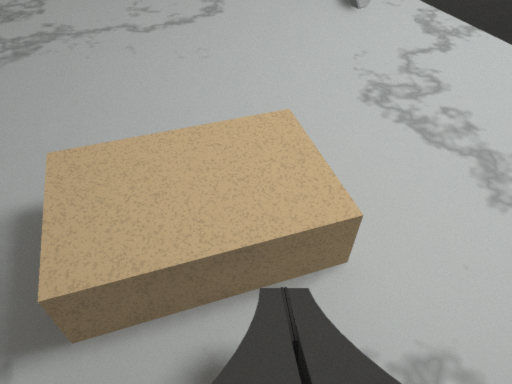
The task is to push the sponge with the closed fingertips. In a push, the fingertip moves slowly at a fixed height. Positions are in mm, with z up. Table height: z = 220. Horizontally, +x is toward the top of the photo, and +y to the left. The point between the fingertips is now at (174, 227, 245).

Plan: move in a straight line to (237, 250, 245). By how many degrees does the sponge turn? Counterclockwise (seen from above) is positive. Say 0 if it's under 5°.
22

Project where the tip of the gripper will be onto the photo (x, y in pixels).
(220, 162)

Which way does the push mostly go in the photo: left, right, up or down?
up

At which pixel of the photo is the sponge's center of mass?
(197, 207)

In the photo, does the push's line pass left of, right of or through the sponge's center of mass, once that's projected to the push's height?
Right of it

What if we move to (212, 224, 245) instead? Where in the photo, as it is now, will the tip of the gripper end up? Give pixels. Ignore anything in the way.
(285, 207)

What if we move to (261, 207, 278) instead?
(327, 61)
